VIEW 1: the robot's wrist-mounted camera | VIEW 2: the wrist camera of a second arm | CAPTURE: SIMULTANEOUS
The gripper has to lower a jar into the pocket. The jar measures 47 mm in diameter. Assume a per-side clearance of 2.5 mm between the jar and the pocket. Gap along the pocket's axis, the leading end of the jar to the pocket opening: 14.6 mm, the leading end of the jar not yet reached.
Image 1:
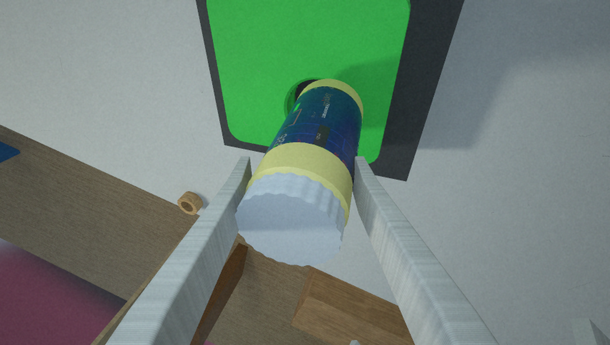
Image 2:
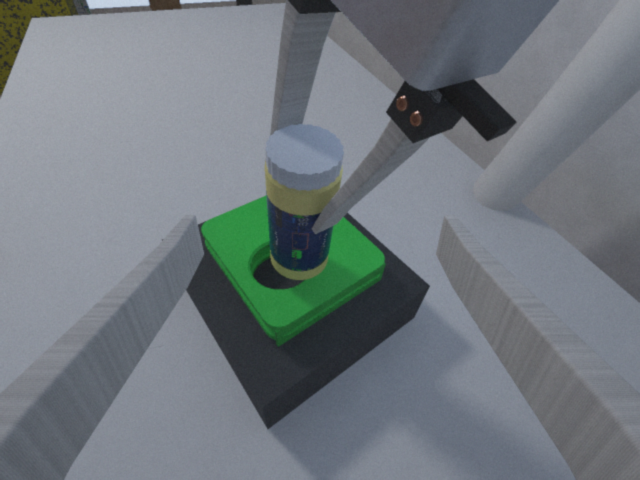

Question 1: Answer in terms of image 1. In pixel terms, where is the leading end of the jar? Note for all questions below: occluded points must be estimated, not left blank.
(329, 110)
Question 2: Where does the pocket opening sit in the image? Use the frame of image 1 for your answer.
(317, 113)
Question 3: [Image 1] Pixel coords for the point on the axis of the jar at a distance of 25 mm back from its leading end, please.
(323, 128)
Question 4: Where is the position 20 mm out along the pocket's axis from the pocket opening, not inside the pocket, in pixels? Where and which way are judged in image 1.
(309, 125)
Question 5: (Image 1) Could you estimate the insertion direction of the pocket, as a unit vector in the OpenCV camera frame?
[0.32, -0.59, 0.75]
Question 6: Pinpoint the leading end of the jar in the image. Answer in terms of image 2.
(299, 256)
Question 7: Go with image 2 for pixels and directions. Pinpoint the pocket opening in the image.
(280, 263)
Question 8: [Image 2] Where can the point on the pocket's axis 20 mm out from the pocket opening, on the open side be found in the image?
(279, 248)
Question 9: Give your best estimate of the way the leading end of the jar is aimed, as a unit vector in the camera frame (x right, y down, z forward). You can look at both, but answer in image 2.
[-0.08, 0.60, 0.80]
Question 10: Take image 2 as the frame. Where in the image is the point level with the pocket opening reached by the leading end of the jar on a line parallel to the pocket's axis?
(299, 267)
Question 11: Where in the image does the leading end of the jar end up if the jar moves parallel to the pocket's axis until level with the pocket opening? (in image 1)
(334, 102)
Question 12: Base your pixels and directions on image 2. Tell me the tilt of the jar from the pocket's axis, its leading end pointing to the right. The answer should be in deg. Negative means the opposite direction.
-1.3
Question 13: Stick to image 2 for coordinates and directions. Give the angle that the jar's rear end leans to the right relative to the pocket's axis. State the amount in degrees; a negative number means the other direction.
1.3
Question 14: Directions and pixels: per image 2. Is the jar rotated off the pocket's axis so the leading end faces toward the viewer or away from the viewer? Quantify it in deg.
5.3 deg away
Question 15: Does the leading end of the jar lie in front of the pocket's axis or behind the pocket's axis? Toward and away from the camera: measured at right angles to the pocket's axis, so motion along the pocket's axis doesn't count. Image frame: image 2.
In front
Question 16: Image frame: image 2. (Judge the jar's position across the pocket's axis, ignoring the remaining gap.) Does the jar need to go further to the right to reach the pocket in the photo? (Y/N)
N
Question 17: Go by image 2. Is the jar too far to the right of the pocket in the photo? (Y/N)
Y
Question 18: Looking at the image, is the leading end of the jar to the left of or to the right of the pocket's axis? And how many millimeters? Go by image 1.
13 mm right
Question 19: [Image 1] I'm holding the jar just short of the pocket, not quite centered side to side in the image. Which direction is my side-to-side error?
Rightward.
